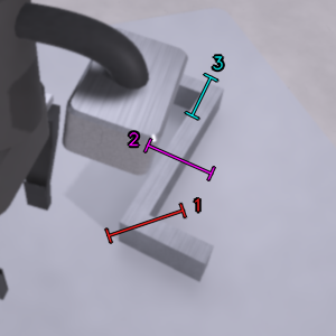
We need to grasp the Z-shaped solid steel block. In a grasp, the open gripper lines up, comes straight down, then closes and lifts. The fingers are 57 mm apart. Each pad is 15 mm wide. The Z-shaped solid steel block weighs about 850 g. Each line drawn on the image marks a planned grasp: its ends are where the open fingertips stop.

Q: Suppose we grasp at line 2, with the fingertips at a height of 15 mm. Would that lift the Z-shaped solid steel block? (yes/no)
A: yes
